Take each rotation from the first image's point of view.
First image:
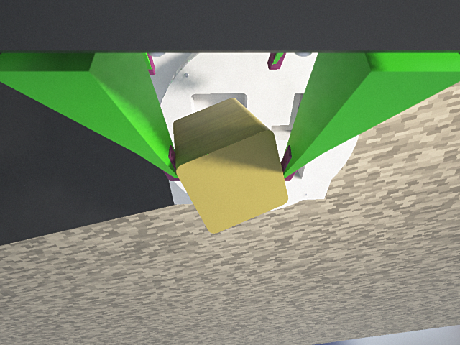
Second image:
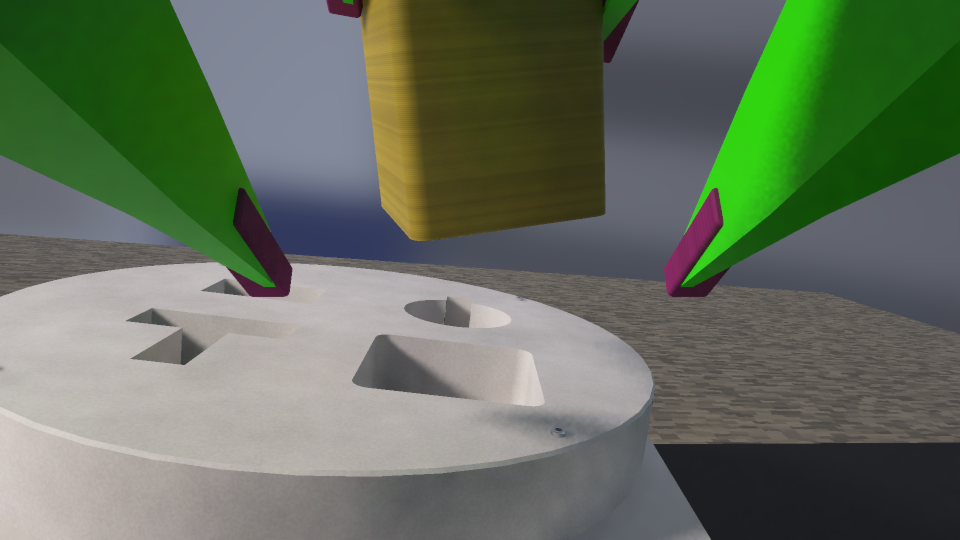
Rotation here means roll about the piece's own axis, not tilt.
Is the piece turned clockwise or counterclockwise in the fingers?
Counterclockwise
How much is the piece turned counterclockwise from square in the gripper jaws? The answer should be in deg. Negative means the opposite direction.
18
